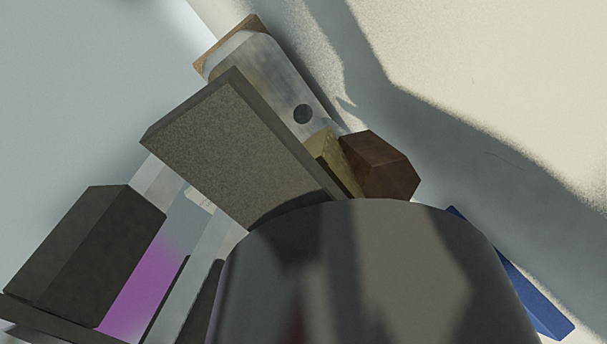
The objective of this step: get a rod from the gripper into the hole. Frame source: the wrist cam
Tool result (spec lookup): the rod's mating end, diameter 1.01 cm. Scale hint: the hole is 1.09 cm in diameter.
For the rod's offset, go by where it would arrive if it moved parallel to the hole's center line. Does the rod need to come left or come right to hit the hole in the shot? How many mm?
Left, 0.9 mm
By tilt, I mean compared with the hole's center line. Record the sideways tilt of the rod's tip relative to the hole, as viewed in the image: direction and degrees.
Right, 2°
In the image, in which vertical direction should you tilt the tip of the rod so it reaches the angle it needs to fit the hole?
Down
